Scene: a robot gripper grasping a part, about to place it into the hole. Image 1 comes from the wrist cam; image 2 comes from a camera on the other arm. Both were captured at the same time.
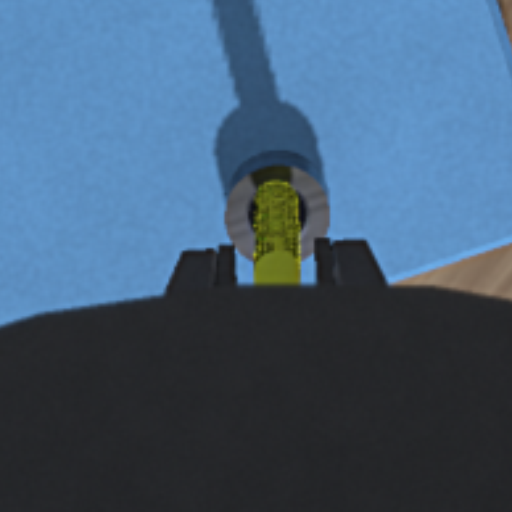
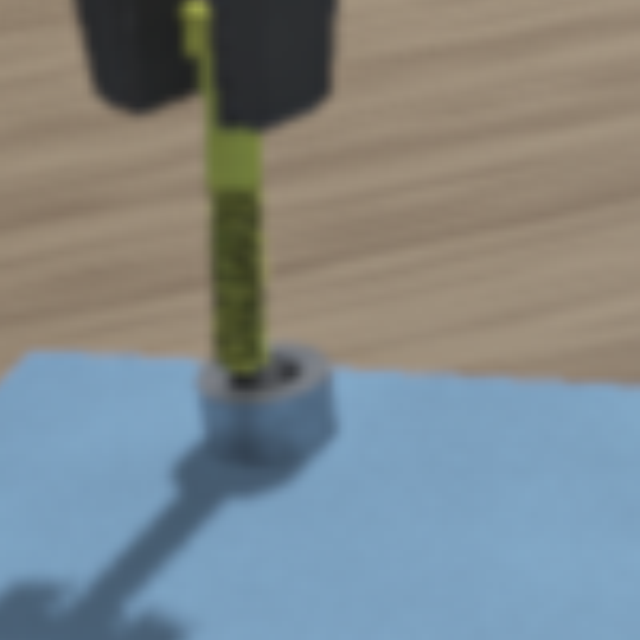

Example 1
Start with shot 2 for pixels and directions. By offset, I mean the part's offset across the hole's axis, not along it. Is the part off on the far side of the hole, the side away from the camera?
No

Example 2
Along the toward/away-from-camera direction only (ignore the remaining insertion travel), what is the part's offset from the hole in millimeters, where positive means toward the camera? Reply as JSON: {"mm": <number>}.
{"mm": 1.6}

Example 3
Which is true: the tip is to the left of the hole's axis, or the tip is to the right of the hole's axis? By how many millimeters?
1.4 mm left

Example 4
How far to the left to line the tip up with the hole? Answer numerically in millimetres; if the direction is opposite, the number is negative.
-1.4

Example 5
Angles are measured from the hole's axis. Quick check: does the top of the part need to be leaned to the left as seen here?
Yes.

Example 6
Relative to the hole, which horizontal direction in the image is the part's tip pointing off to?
Left

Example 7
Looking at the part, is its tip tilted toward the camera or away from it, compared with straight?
toward
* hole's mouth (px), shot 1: (277, 216)
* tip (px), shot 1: (276, 199)
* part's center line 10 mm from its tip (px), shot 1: (277, 254)
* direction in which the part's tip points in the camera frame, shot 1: [-0.08, -0.27, 0.96]
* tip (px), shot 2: (240, 363)
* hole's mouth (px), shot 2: (262, 372)
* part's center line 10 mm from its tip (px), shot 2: (236, 221)
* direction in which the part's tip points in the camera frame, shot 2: [0.00, 0.89, 0.45]
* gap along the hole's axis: 1.7 mm
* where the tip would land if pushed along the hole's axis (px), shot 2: (244, 385)
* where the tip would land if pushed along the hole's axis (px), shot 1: (276, 193)

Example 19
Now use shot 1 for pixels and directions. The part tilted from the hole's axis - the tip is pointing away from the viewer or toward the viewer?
toward

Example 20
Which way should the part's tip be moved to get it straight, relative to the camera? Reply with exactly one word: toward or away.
away
